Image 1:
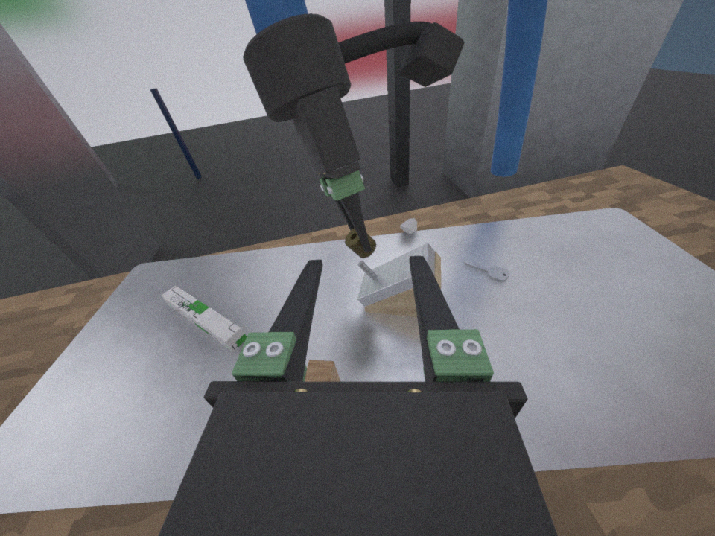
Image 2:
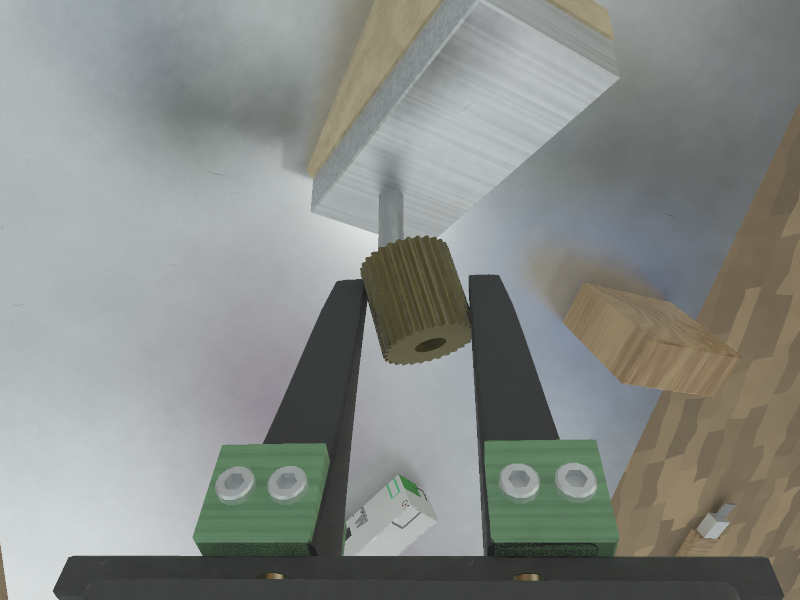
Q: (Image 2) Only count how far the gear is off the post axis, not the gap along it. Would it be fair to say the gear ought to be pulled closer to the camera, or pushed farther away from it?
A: pushed
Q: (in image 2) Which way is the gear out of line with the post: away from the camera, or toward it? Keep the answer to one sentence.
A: It is out of line toward the camera.
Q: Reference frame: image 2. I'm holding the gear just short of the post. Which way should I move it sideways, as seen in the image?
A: Left.
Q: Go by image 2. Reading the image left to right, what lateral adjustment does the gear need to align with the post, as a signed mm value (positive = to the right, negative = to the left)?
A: -3 mm
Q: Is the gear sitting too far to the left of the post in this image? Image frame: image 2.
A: No
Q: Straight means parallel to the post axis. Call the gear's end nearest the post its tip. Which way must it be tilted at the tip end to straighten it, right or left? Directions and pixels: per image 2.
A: right
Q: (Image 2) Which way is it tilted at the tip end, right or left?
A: left
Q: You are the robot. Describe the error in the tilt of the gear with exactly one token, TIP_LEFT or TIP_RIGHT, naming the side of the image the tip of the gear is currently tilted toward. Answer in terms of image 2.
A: TIP_LEFT
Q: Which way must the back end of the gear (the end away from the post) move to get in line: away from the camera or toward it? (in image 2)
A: Toward it
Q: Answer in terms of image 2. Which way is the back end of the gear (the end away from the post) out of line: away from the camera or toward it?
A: Away from the camera
